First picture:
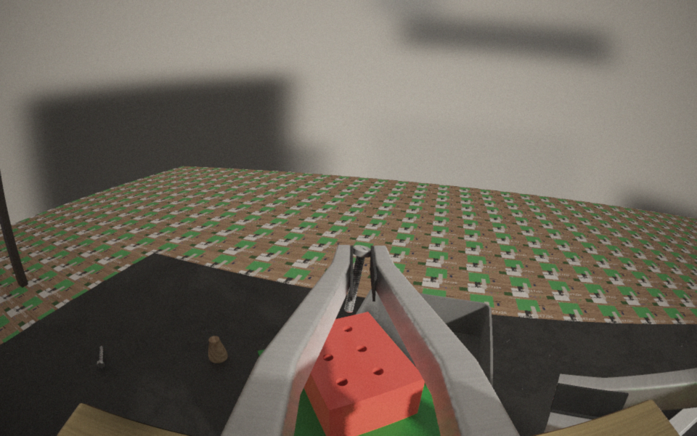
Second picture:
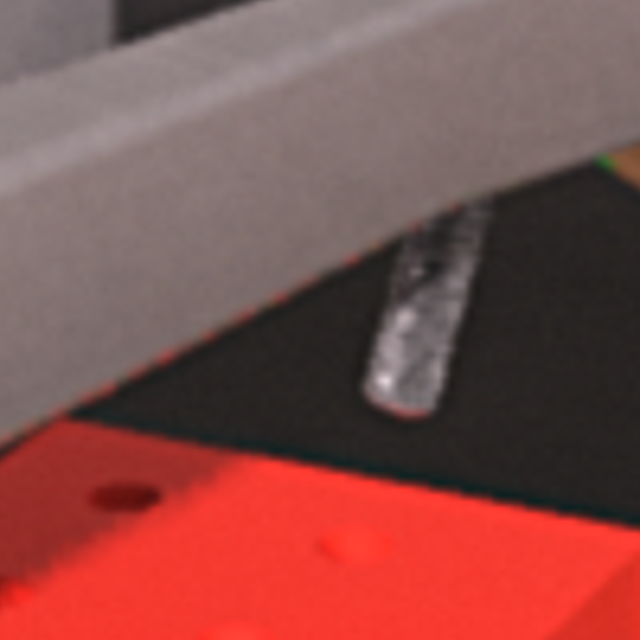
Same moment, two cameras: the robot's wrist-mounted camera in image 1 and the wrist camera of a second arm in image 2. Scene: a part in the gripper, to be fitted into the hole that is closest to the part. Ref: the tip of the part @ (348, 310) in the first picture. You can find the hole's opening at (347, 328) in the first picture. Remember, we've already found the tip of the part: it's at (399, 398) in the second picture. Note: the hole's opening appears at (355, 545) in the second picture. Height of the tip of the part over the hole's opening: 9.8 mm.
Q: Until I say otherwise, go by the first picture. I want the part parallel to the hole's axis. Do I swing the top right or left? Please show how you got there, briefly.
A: Tip at (348, 310)
30 mm back along its center line: (360, 258)
If it were straight, that would be at (349, 260)
The difference has a component of 11.0 px right
At about 2.01 px/mm, that's 11.0 / 2.01 = 5.5 mm
Its top leans asin(5.5 / 30) = 11° that way, so its tip points left
So: left

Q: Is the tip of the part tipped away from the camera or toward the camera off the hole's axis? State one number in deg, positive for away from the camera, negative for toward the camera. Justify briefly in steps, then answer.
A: Tip at (348, 310)
30 mm back along its center line: (360, 258)
If it were straight, that would be at (349, 260)
The difference has a component of 3.6 px away from the camera
At about 0.87 px/mm, that's 3.6 / 0.87 = 4.1 mm
Its top leans asin(4.1 / 30) = 8° that way, so its tip points toward the camera
So: -8

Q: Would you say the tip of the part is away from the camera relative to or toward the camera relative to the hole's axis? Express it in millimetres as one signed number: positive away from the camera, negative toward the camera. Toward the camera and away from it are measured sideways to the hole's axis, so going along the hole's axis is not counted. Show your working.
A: The first picture: tip at (348, 310), hole at (347, 328)
The second picture: tip at (399, 398), hole at (355, 545)
Let g be the gap along the axis, d the offset away from the first picture's camera, and s the offset to the right in the first picture
s ≈ 0.1 mm
In the first picture it looks 10.0 mm out along the axis: 0.79 g + 0.61 d = 10.0
In the second picture it looks 2.8 mm across the axis (right is positive): 0.76 d + 0.66 s = 2.8
Solving: g = 9.9 mm, d = 3.6 mm
So: 3.6
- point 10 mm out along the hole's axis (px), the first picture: (348, 313)
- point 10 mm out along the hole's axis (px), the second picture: (357, 407)
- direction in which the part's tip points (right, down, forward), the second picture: [-0.20, 0.84, 0.51]
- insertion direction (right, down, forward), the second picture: [0.02, 0.89, 0.46]
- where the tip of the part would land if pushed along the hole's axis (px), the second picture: (396, 532)
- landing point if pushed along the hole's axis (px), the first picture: (348, 324)
